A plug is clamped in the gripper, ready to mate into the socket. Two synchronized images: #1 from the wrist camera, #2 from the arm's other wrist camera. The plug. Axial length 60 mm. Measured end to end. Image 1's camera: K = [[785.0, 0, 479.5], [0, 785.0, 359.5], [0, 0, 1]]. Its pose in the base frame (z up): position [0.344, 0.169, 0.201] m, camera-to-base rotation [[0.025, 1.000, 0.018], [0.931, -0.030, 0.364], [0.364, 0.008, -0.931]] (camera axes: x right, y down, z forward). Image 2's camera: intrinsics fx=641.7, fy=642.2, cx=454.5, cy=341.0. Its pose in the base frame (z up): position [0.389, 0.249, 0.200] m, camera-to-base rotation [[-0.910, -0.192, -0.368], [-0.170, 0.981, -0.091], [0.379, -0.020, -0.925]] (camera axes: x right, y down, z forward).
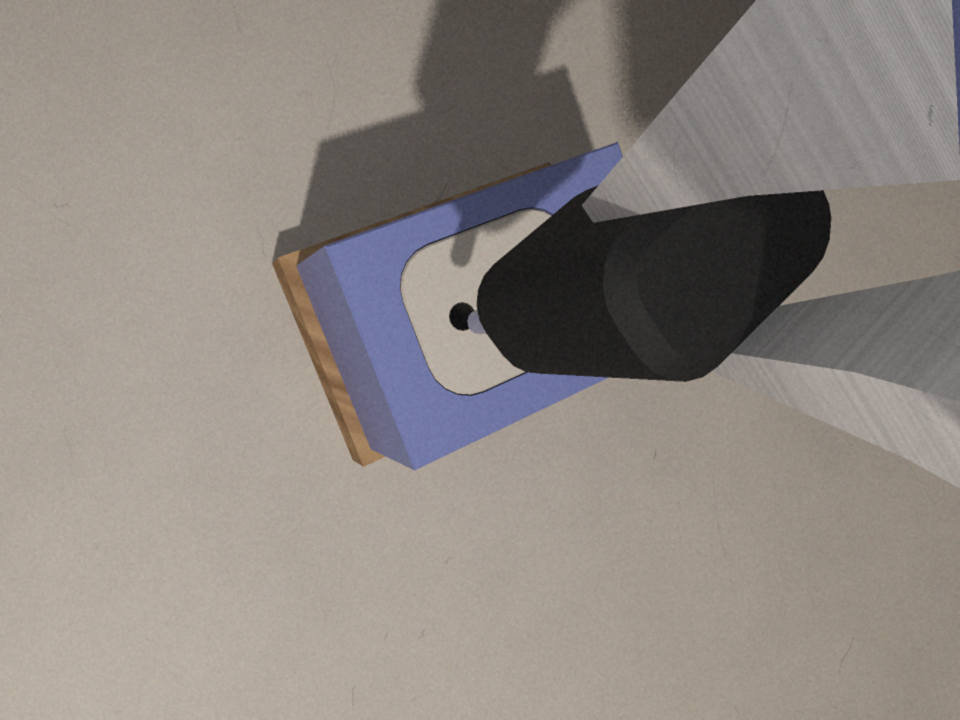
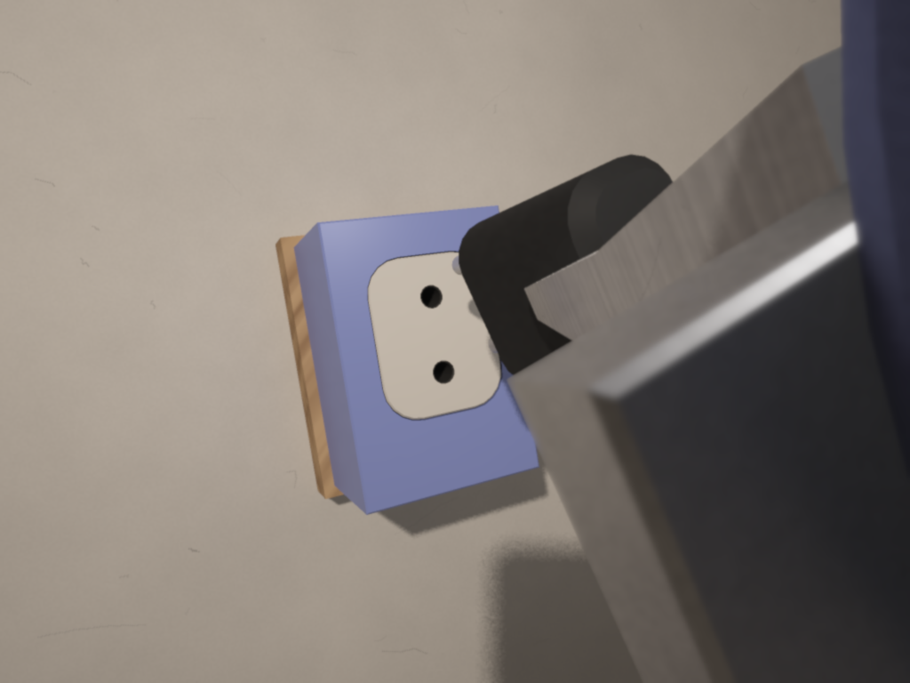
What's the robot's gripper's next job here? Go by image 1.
Turn the plug 17.1° clockwise, as seen from its tail end. Move the plug 1.5 mm toward the bottom of the picture and 5.9 mm away from the viewer. Then slide it straight in.

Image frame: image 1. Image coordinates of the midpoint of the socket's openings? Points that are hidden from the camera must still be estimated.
(502, 300)

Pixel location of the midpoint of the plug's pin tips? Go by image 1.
(516, 289)

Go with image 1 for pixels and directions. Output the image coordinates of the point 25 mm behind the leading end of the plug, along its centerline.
(583, 277)

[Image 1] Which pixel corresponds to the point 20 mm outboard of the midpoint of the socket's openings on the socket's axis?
(544, 293)

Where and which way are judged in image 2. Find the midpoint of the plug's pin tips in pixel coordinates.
(478, 305)

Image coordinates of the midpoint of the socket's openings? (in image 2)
(437, 334)

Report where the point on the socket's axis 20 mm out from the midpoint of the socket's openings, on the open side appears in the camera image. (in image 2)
(469, 331)

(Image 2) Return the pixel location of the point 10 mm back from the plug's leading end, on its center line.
(498, 301)

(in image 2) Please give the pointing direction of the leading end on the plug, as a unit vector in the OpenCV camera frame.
[-0.38, 0.02, 0.93]

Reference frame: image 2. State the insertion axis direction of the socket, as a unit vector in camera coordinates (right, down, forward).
[-0.38, 0.02, 0.93]

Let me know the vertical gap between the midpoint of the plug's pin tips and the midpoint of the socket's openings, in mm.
20.9

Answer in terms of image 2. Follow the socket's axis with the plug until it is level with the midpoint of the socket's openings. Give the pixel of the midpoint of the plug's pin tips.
(444, 311)

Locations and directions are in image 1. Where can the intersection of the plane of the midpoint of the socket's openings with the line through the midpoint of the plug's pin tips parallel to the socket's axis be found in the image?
(474, 297)

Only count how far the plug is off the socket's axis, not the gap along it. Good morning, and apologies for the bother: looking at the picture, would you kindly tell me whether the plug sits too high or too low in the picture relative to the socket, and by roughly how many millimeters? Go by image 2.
Too high, by 5.6 mm

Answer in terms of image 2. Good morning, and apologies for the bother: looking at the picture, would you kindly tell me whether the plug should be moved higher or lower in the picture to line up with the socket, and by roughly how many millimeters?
Lower, by 5.6 mm
